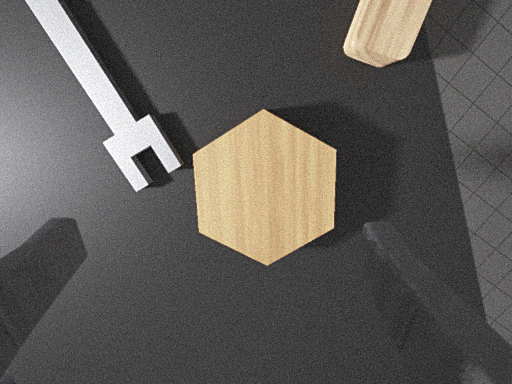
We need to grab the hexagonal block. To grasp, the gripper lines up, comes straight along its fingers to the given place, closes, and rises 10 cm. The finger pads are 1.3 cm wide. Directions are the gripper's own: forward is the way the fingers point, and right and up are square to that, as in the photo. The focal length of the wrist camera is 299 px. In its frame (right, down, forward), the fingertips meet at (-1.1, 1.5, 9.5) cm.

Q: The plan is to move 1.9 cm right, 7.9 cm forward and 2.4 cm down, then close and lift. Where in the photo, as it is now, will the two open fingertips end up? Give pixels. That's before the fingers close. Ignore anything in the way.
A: (195, 187) and (344, 189)

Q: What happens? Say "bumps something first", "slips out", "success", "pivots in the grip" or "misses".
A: success

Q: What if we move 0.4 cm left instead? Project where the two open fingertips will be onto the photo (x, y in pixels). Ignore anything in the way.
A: (71, 237) and (348, 241)

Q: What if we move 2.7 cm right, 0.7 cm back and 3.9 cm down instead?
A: (178, 337) and (420, 339)

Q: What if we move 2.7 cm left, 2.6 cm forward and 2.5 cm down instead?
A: (64, 246) and (267, 248)
